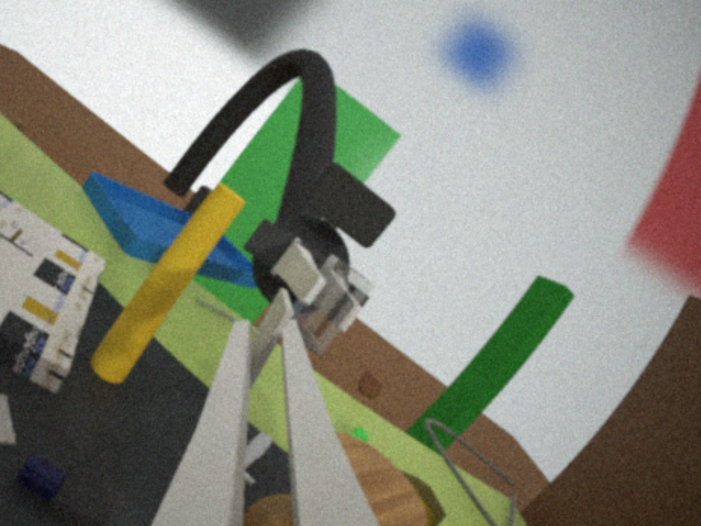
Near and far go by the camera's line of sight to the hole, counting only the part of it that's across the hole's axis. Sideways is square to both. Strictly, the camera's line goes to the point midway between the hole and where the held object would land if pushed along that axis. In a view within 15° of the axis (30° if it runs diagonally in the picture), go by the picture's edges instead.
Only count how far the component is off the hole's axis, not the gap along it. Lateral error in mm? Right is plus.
-23.1 mm
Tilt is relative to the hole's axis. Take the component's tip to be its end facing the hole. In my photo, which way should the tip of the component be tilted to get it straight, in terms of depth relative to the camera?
Toward the camera
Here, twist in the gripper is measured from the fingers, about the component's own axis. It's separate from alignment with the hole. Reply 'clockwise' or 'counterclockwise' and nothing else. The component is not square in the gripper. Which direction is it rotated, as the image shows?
clockwise
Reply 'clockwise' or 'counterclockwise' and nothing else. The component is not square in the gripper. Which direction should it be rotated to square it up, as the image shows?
counterclockwise
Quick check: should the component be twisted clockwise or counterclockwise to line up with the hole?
clockwise
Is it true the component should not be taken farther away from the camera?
No
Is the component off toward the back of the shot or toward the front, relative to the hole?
Toward the front
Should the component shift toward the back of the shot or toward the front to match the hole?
Toward the back
